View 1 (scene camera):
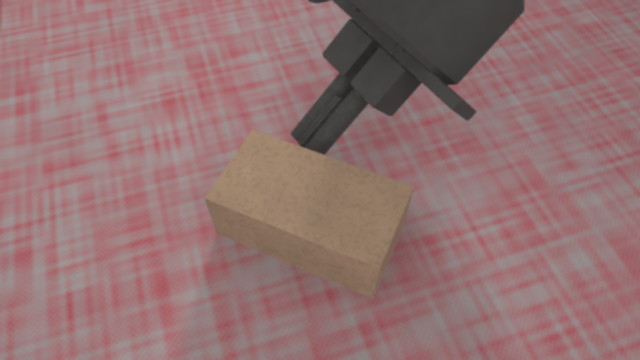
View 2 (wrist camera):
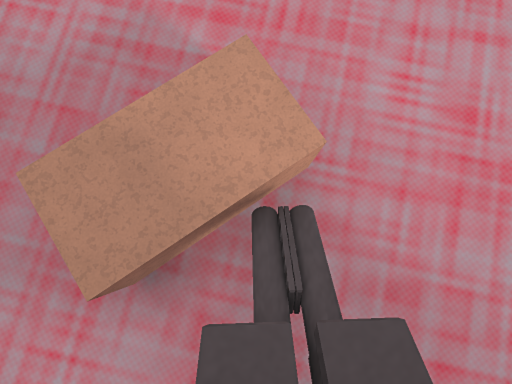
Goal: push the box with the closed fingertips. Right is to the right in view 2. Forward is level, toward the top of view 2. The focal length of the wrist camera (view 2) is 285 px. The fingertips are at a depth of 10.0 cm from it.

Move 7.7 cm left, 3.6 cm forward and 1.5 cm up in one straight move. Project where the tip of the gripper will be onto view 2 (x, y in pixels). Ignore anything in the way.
(42, 100)

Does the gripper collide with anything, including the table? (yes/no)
yes
